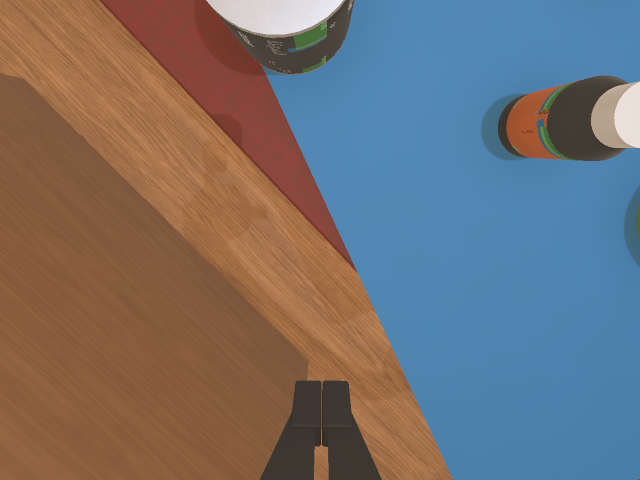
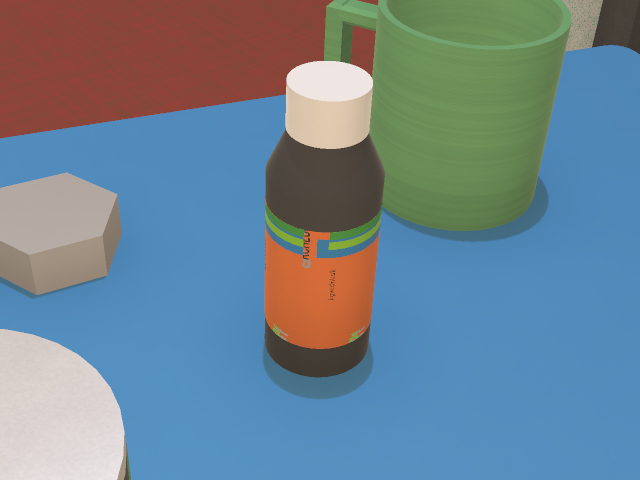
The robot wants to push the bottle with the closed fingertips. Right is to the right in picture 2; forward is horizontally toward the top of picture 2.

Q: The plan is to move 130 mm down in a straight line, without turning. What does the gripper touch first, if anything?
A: Nothing
